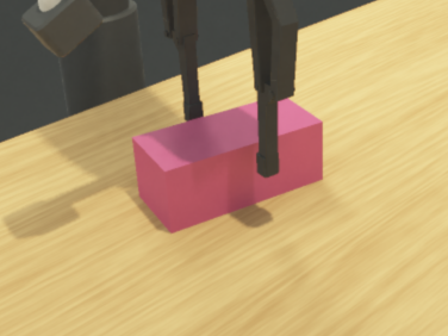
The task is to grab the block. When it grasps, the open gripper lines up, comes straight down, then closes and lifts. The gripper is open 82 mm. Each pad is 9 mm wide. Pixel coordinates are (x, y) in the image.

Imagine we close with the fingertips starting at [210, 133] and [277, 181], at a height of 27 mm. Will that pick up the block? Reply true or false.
true
